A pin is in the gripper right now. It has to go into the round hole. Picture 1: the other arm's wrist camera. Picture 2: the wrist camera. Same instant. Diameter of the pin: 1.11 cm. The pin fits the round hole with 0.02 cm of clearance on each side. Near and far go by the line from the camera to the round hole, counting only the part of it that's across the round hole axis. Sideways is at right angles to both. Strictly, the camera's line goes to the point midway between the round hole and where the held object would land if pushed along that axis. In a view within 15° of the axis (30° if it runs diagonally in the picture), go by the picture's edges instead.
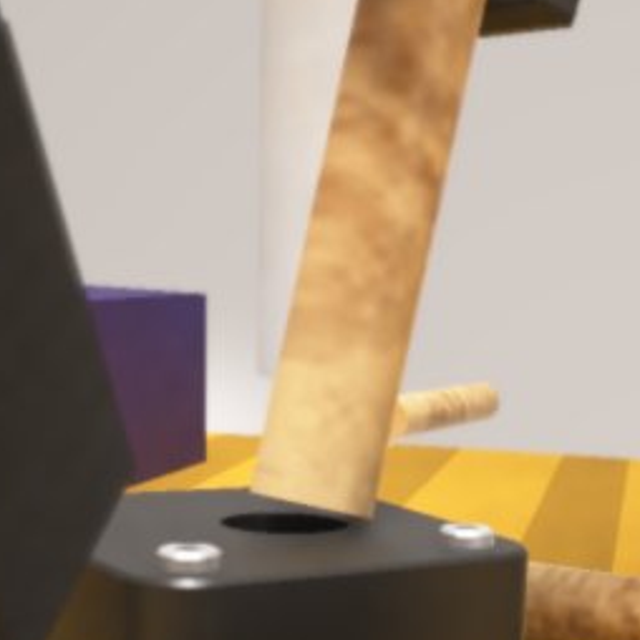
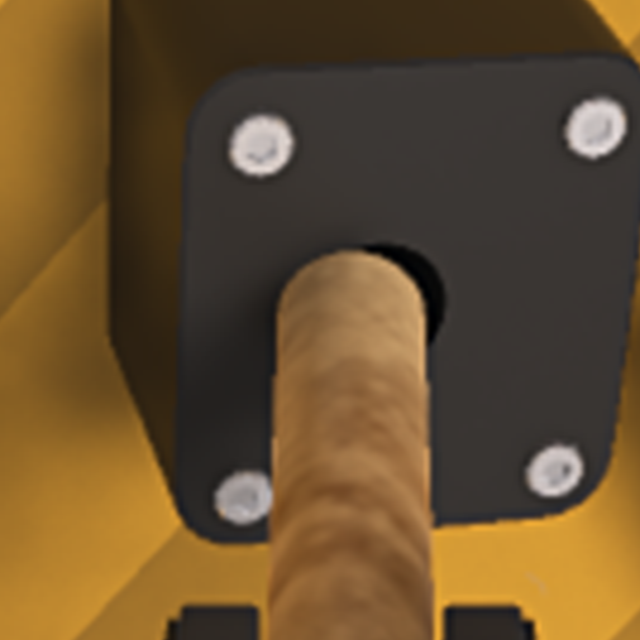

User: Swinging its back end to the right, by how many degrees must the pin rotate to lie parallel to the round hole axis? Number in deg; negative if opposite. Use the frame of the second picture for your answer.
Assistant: +14.2

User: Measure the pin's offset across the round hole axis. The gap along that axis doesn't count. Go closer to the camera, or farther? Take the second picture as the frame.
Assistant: Farther.

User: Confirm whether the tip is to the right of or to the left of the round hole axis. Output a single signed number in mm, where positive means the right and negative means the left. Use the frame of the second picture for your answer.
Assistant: -1.8

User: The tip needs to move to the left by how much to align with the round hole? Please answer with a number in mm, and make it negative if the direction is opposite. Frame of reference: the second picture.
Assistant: -1.8
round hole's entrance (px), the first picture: (284, 522)
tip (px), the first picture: (311, 505)
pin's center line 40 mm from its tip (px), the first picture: (404, 79)
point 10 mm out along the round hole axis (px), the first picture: (285, 413)
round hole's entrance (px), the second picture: (375, 311)
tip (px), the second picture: (351, 317)
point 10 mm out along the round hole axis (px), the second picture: (410, 375)
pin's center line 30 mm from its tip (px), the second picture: (350, 547)
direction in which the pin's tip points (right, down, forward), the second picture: [-0.01, -0.63, 0.78]
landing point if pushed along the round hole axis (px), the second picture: (345, 307)
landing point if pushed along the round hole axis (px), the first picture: (311, 522)

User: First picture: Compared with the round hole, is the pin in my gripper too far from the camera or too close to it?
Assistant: It's too far from the camera.
